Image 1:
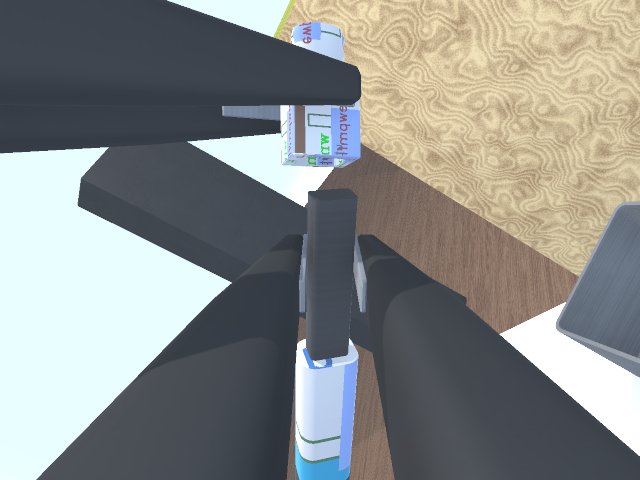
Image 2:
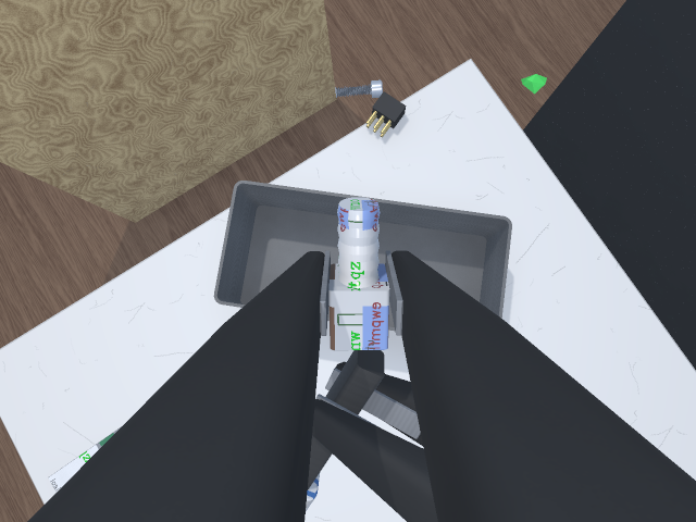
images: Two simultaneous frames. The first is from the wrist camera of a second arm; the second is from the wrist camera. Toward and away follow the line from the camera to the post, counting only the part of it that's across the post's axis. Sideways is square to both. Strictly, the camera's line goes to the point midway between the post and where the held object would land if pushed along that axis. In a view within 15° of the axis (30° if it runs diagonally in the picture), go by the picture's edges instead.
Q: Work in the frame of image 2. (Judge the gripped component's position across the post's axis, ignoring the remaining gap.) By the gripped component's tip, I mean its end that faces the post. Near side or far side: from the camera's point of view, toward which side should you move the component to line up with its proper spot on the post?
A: Far side

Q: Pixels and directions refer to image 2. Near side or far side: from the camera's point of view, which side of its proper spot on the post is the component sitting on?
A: Near side

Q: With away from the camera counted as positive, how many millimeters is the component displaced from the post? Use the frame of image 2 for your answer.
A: -4 mm

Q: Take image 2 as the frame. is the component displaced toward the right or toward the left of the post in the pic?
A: toward the left

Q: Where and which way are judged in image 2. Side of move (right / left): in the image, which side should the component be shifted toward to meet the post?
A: Right

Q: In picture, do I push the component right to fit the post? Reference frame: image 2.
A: Yes

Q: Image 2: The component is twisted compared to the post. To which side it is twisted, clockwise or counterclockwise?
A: Counterclockwise

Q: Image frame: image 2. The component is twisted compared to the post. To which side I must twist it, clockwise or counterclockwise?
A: Clockwise

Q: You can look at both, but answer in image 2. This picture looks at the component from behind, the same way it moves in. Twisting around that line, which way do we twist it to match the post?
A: Clockwise.

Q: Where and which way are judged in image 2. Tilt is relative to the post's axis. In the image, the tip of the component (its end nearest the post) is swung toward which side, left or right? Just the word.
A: right
